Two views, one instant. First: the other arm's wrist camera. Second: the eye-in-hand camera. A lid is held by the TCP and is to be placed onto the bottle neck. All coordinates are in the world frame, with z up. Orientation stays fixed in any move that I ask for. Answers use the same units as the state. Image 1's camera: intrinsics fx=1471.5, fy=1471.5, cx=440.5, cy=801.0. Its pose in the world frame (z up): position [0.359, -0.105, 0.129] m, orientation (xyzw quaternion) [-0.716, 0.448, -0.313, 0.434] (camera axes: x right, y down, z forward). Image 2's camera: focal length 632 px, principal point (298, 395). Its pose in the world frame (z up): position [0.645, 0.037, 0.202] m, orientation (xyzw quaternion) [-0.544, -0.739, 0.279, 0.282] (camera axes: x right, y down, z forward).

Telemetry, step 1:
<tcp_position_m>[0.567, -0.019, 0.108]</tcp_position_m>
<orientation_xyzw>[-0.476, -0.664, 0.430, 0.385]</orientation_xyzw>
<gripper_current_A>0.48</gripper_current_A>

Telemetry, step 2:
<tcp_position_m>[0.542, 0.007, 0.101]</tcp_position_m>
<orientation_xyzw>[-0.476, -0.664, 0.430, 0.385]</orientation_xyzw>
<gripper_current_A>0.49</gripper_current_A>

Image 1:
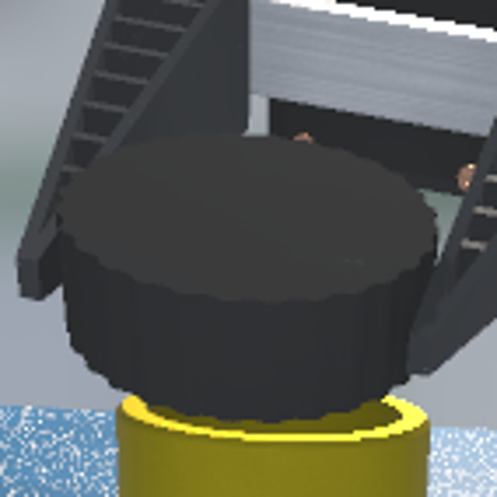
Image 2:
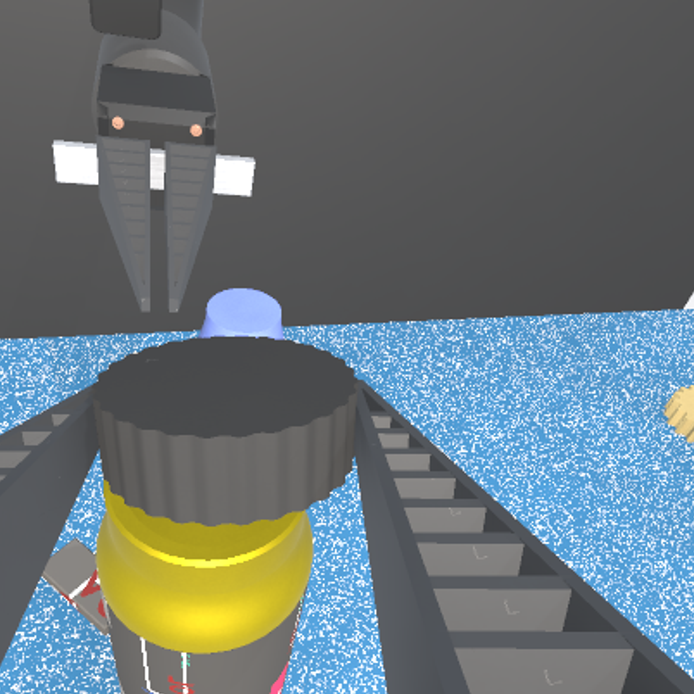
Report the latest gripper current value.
0.49 A
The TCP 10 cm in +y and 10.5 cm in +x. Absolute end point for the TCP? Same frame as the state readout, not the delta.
[0.647, 0.107, 0.101]
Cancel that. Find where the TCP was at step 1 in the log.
[0.567, -0.019, 0.108]
